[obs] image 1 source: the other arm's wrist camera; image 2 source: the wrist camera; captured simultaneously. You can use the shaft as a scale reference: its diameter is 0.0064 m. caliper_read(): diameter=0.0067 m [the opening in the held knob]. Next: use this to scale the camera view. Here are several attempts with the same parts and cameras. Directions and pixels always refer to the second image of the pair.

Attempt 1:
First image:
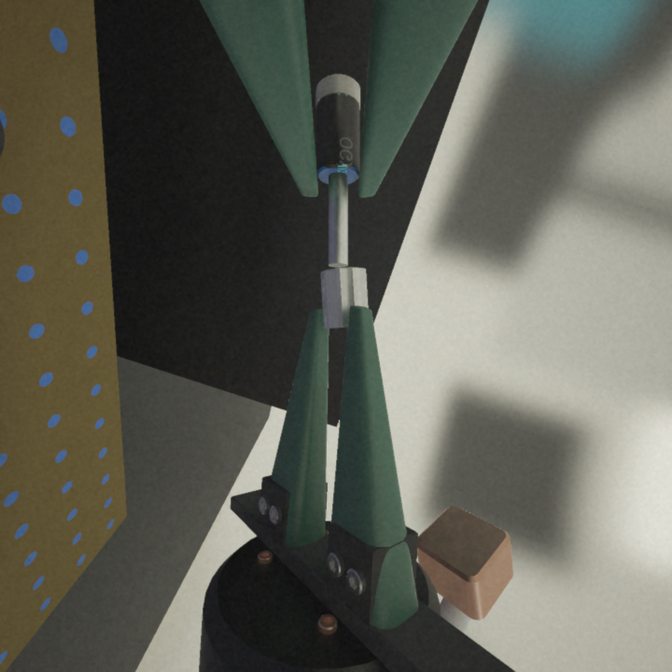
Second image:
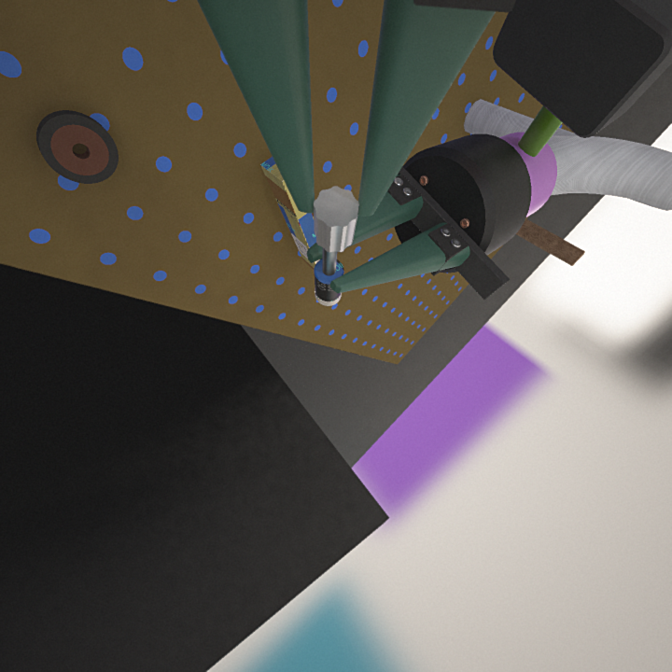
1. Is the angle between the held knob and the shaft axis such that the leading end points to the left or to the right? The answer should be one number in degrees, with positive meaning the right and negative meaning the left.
-1

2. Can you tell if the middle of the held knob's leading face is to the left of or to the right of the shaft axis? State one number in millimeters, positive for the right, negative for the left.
1.5

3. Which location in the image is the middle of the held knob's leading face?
(334, 234)

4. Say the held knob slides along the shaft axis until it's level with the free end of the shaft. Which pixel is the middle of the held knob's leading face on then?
(334, 237)

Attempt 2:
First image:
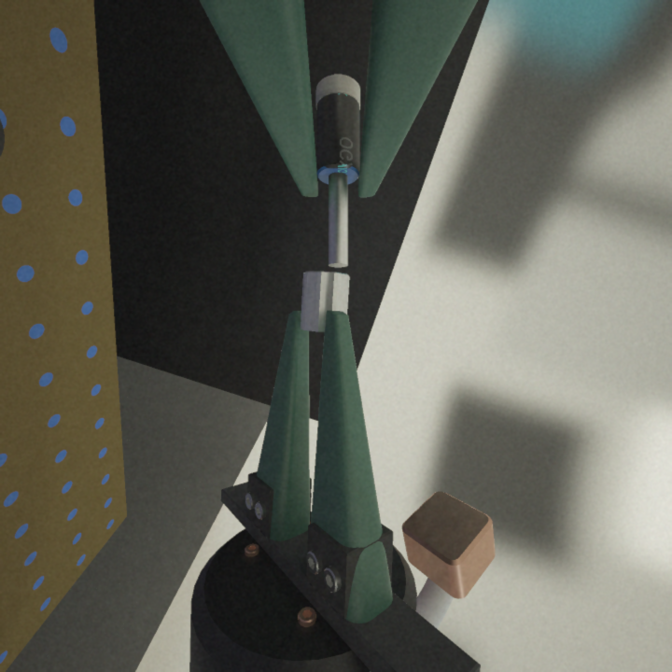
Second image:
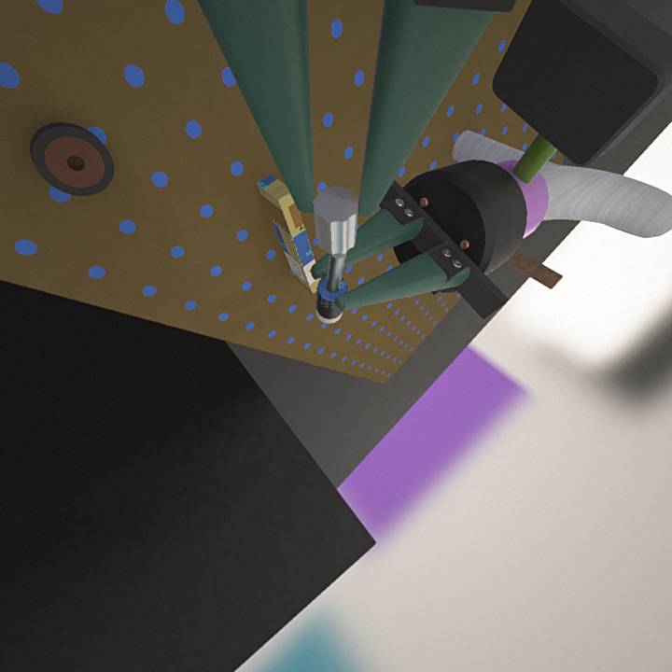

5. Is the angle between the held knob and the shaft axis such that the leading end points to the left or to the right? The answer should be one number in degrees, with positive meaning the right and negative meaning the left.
6

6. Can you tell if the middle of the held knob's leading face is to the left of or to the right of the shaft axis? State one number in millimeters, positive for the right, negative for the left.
-1.5

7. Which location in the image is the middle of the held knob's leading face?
(336, 238)

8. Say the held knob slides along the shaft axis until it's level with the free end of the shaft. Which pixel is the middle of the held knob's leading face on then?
(335, 242)

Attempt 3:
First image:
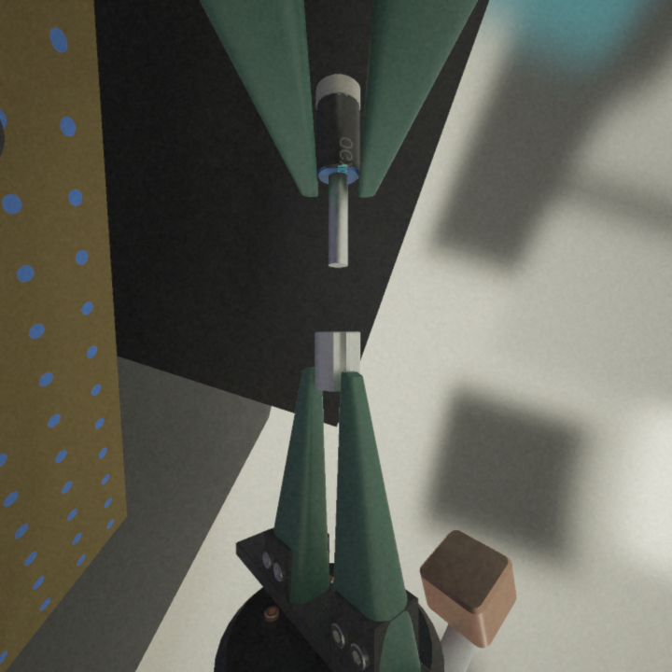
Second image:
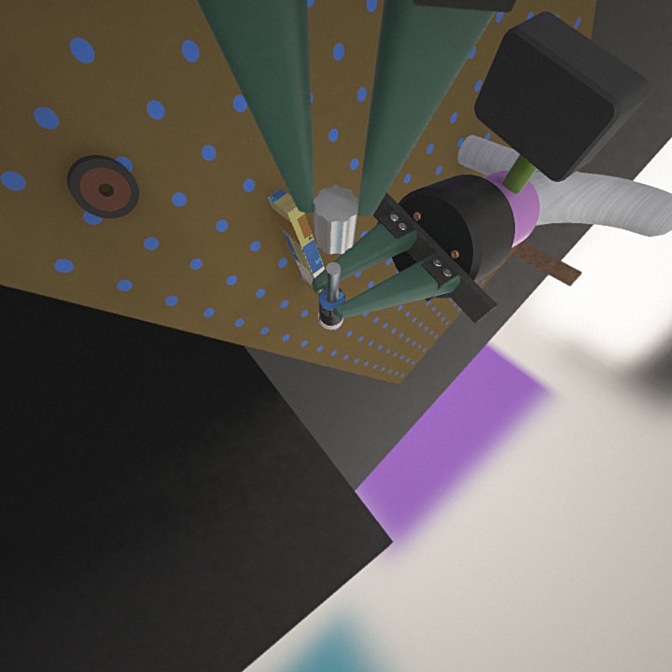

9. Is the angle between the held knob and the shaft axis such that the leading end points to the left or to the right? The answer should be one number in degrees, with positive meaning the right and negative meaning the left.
0

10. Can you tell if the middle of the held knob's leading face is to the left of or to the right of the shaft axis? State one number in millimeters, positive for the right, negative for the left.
0.0

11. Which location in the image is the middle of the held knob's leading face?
(334, 238)

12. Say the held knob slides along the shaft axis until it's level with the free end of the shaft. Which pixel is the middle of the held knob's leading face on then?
(333, 268)

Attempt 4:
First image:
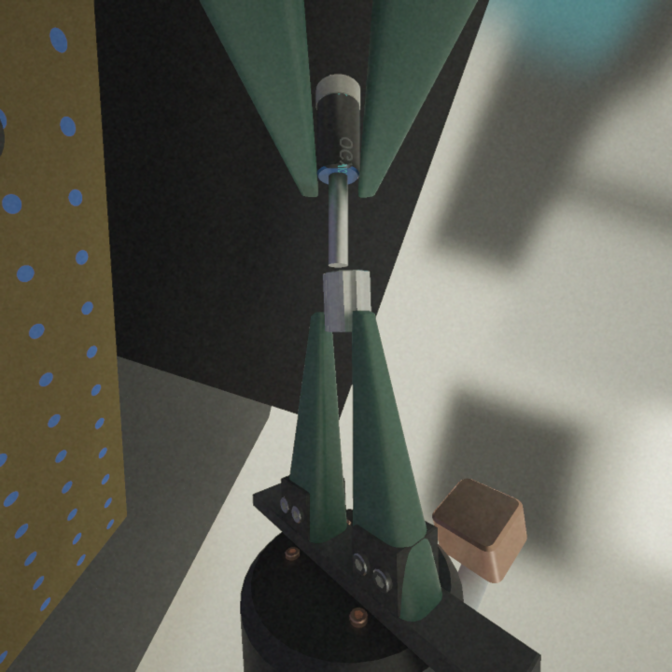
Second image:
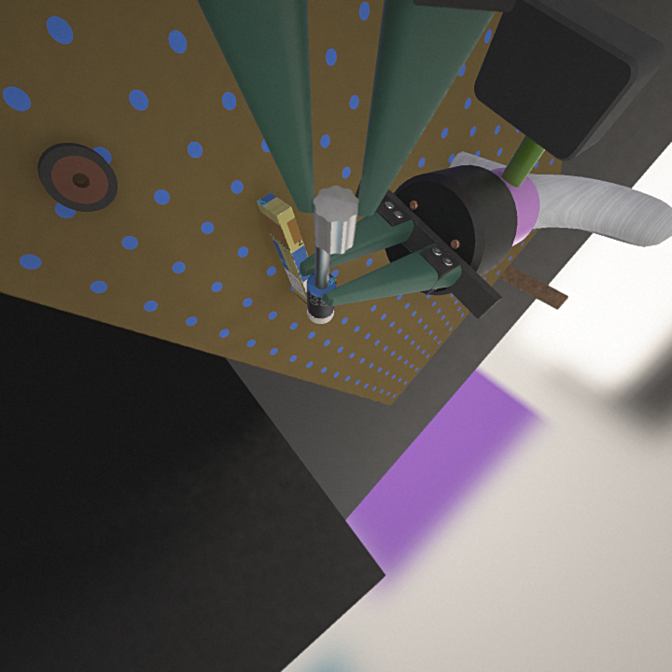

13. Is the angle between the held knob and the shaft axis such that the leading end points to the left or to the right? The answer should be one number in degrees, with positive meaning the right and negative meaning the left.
1

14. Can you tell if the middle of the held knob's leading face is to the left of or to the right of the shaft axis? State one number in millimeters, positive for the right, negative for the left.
4.4

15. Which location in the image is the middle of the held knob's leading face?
(334, 238)

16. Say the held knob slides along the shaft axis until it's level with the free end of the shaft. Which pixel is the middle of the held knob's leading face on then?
(334, 243)

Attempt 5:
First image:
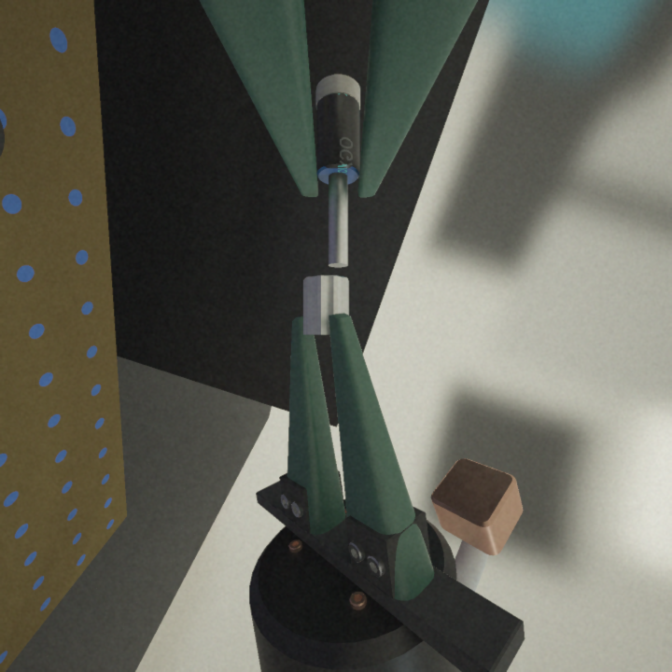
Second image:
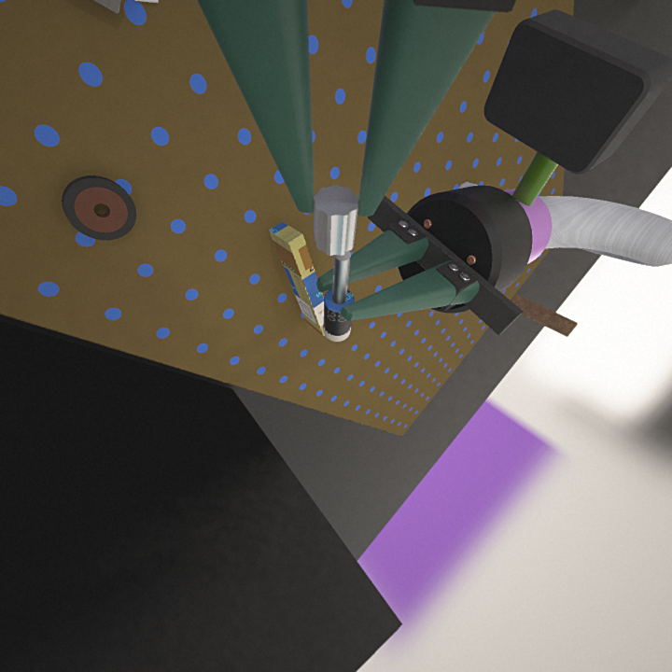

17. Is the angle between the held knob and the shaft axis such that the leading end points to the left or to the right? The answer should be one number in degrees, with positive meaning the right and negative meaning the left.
0

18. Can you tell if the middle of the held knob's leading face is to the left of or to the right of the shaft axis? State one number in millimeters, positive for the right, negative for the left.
-3.4

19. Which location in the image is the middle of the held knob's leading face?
(334, 241)

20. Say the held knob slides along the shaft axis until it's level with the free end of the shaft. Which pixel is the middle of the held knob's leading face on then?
(334, 249)
